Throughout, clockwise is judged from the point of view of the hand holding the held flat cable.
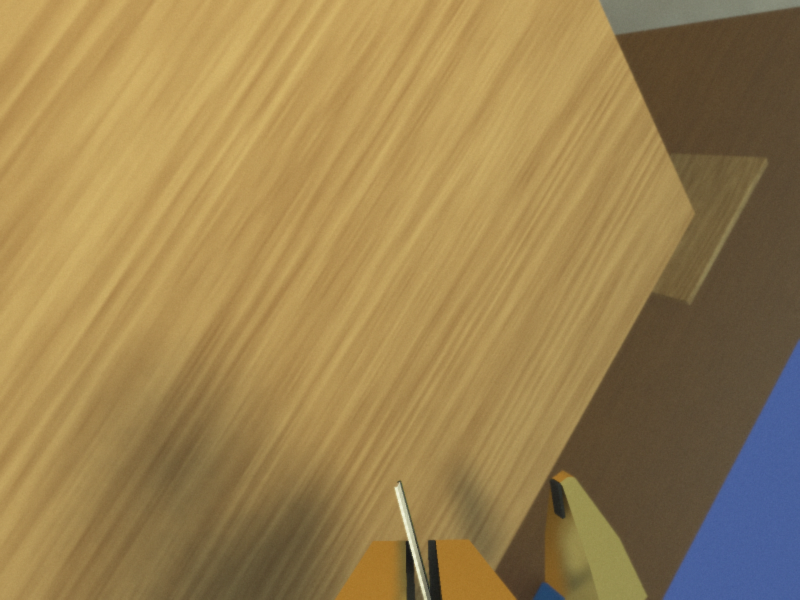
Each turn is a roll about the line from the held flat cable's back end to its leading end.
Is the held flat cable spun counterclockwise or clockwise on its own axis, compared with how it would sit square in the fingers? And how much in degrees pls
counterclockwise, 15 degrees
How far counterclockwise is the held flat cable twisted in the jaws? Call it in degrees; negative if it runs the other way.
+15
